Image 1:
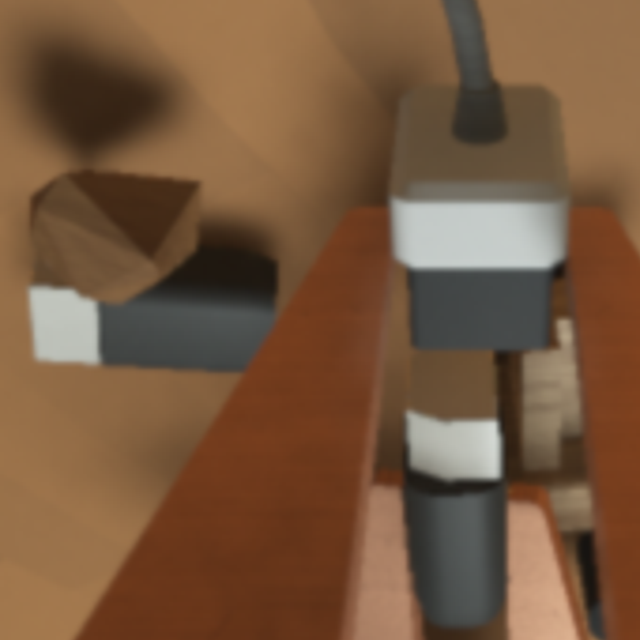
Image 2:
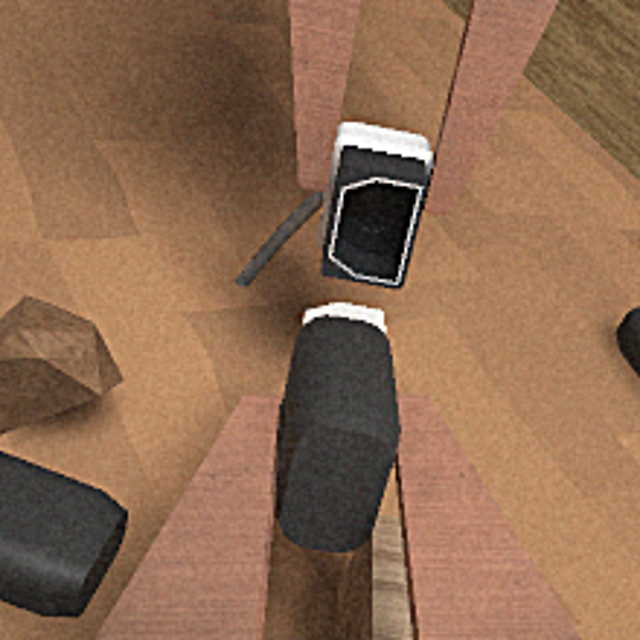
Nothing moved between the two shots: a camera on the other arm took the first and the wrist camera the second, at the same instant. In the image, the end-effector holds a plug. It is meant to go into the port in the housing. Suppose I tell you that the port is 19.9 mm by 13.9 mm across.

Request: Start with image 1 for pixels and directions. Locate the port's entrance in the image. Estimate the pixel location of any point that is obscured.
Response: (479, 291)
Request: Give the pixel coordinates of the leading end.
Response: (451, 380)
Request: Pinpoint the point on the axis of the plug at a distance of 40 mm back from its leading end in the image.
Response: (461, 565)
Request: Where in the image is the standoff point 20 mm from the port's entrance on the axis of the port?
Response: (479, 404)
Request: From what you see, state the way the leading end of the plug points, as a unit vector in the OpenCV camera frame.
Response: [-0.03, -0.85, -0.53]
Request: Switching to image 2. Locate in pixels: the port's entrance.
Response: (372, 230)
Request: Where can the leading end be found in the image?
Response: (334, 351)
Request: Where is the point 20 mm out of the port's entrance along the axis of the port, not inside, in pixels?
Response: (372, 276)
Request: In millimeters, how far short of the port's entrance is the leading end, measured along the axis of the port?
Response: 27 mm
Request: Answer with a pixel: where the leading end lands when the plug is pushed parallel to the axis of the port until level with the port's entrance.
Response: (339, 283)
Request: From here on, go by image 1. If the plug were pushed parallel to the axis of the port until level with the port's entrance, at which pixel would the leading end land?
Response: (448, 236)
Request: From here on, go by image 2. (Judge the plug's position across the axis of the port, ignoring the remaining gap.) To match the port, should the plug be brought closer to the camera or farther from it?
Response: Closer
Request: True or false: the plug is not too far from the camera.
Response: False
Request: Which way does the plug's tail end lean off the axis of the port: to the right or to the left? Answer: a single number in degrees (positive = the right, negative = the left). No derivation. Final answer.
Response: 2
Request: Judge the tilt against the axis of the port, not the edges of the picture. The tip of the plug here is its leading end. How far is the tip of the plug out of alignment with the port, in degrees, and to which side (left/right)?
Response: 2 degrees, left
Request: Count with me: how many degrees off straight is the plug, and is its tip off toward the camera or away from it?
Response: 4 degrees, away from the camera.
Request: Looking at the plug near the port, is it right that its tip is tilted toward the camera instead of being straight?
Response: No
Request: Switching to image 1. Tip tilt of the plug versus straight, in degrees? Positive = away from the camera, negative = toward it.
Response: +4°
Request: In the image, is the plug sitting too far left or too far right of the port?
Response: Left
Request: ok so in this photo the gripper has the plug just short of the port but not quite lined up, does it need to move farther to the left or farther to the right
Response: farther to the right
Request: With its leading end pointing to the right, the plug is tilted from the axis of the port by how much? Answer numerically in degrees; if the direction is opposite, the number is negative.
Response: -1
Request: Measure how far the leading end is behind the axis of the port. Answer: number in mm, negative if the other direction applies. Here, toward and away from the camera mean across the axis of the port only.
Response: 13
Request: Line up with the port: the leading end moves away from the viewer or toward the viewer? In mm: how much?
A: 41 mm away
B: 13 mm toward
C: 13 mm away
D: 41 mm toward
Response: B
